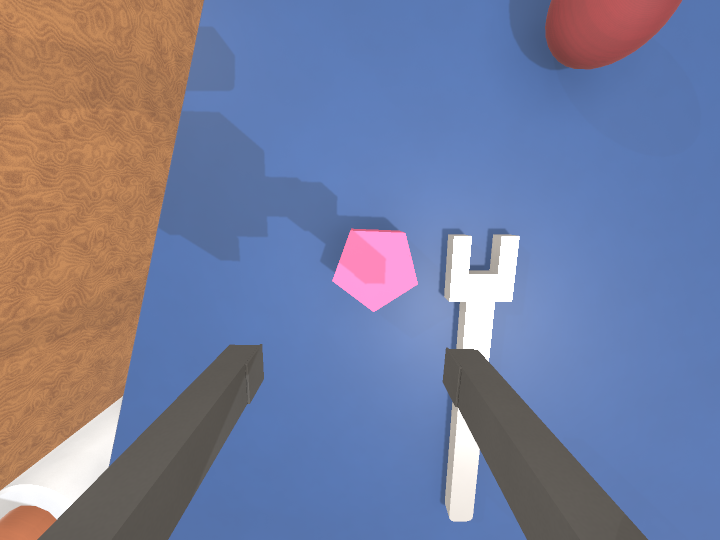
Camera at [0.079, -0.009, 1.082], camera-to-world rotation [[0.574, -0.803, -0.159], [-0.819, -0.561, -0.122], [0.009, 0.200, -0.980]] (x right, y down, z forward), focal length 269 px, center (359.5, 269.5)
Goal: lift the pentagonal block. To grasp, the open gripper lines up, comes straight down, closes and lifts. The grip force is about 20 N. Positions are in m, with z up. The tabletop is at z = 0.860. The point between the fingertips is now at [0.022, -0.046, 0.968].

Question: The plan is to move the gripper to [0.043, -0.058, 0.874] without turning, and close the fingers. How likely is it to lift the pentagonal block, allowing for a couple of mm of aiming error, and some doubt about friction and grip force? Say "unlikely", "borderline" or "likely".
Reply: borderline
